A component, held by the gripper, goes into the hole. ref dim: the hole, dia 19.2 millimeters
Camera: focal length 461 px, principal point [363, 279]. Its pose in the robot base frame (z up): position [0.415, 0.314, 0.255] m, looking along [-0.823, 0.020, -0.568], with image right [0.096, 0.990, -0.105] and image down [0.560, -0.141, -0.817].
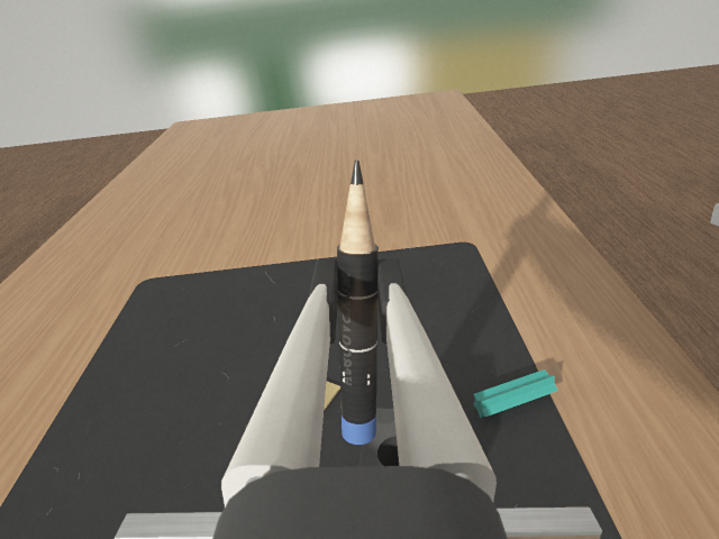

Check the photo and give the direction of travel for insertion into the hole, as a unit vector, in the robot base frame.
[0.00, 0.00, -1.00]
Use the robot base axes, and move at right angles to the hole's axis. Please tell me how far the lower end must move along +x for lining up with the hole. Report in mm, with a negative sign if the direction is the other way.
+7
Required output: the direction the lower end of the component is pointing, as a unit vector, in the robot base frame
[0.17, -0.12, -0.98]
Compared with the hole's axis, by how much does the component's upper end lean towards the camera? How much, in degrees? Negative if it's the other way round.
-10.1
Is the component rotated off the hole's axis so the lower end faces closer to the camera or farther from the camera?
closer
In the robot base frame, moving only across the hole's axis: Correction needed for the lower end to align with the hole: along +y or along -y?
+y
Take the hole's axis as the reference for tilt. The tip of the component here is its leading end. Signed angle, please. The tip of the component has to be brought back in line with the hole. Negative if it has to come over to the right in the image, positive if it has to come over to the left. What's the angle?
-6.8°
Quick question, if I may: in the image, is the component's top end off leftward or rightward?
It is off 6.8° rightward.
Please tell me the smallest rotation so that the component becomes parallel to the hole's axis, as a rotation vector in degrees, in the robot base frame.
[7, 10, 0]
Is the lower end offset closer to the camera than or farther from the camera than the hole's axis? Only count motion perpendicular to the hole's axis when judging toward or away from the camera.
farther
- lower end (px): [359, 433]
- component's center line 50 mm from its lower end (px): [358, 349]
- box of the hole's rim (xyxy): [377, 436, 415, 469]
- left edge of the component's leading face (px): [343, 434]
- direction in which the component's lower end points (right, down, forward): [0.00, 0.91, 0.41]
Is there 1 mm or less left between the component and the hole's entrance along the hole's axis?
no
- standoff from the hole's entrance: 10 mm
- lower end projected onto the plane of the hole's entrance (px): [361, 445]
